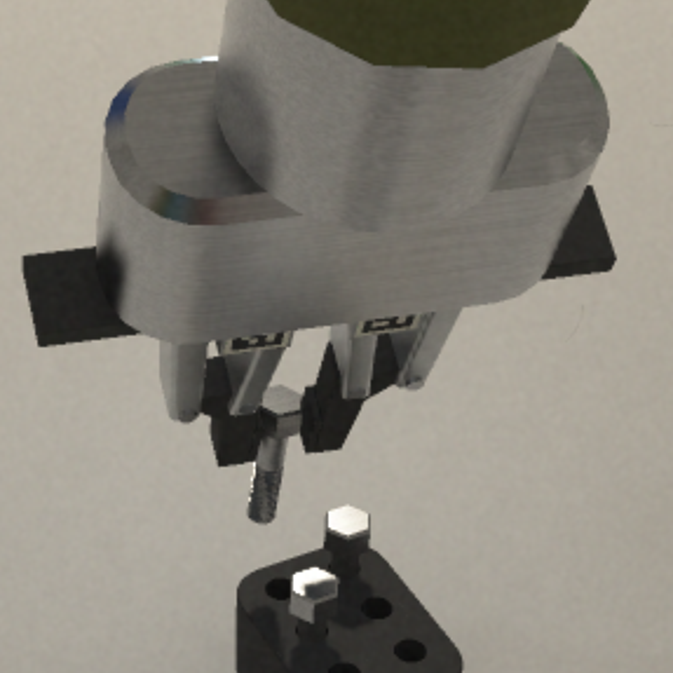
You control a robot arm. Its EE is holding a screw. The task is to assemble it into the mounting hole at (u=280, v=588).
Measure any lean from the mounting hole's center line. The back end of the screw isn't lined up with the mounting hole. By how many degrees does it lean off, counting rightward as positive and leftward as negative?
+6°

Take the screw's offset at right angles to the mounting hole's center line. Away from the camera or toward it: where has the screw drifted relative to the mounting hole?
Away from it

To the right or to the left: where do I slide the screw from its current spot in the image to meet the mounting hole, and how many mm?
To the right, 6 mm

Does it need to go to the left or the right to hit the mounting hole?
right

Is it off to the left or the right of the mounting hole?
left
